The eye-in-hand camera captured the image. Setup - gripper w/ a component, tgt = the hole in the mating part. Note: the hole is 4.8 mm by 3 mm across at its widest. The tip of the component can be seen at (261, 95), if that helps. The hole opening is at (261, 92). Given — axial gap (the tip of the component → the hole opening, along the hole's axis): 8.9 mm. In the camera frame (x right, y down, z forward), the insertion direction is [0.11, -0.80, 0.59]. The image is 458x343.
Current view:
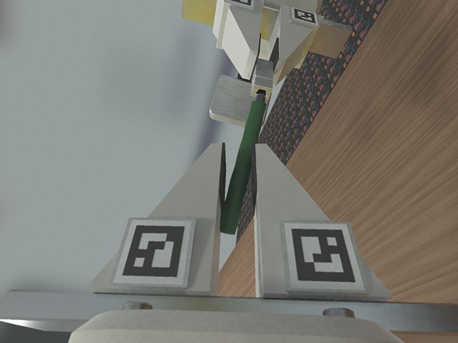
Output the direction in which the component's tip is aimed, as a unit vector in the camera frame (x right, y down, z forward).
[0.24, -0.86, 0.45]
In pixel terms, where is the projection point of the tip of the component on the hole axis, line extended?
(260, 104)
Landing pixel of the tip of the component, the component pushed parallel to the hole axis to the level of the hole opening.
(261, 83)
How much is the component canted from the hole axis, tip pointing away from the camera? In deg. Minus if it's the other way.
-8
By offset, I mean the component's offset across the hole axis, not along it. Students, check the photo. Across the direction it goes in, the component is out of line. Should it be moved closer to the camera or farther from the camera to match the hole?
Farther
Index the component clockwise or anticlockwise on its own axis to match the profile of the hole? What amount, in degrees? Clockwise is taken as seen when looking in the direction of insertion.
Hard to tell from this view: somewhere between 35 deg clockwise and 5 deg clockwise. A closer look or another angle would help.
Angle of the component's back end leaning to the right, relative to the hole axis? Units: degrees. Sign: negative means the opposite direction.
-8
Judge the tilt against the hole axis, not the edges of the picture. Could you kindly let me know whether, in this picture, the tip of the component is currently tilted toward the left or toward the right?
The tip is tilted toward the right.
